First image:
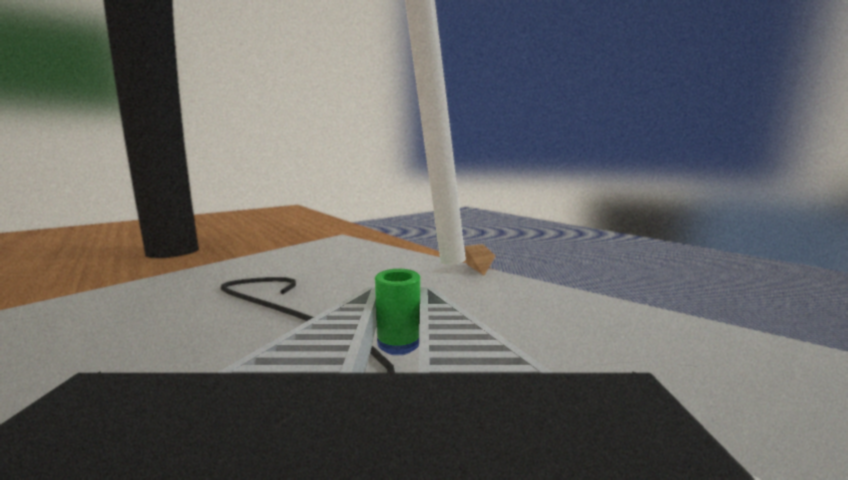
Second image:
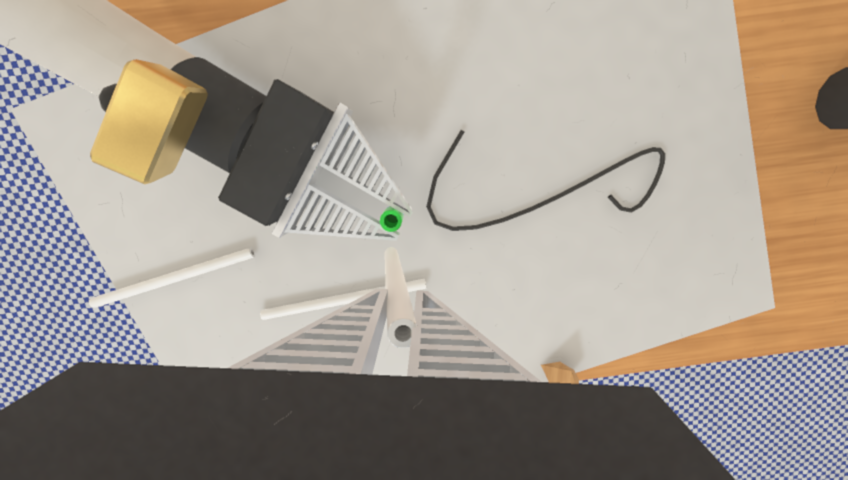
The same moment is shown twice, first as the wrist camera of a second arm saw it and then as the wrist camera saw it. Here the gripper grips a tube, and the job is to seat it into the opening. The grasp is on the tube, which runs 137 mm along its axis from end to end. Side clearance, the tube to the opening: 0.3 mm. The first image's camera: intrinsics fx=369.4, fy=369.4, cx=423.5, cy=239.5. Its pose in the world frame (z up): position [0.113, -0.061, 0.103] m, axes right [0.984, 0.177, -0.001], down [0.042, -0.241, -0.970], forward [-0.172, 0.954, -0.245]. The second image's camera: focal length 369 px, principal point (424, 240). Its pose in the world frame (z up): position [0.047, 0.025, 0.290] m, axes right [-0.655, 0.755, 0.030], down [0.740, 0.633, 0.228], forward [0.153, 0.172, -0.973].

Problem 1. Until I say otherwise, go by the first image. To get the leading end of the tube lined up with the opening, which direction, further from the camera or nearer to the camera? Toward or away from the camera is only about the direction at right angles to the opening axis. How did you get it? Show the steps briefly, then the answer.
Tip at (453, 260), opening at (397, 275)
Gap along the axis ≈ 1.4 mm
Pushed straight in, it lands at (452, 264)
Its miss has a component of 11.4 px further from the camera
Scale that way ≈ 1.09 px/mm
Offset = 11.4 / 1.09 = 10.5 mm
=> Nearer
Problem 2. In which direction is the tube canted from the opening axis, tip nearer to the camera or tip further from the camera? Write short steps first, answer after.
If it were straight, the tube would be seen about 71° from end-on
It's seen about 73° from end-on
Its back end leans 73 - 71 = 2° further from the camera, so its tip points nearer to the camera
=> Nearer
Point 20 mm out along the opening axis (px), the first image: (396, 210)
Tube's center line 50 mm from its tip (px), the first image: (432, 100)
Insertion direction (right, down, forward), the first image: [0.00, 0.96, 0.27]
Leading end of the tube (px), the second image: (391, 253)
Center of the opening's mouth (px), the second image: (390, 221)
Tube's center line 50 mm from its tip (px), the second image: (393, 269)
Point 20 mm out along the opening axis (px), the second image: (388, 227)
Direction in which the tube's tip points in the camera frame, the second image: [-0.11, -0.12, 0.99]
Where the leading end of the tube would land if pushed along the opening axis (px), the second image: (391, 253)
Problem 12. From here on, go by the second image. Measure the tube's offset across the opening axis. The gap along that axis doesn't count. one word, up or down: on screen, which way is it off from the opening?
down
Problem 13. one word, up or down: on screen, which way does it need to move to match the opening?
up
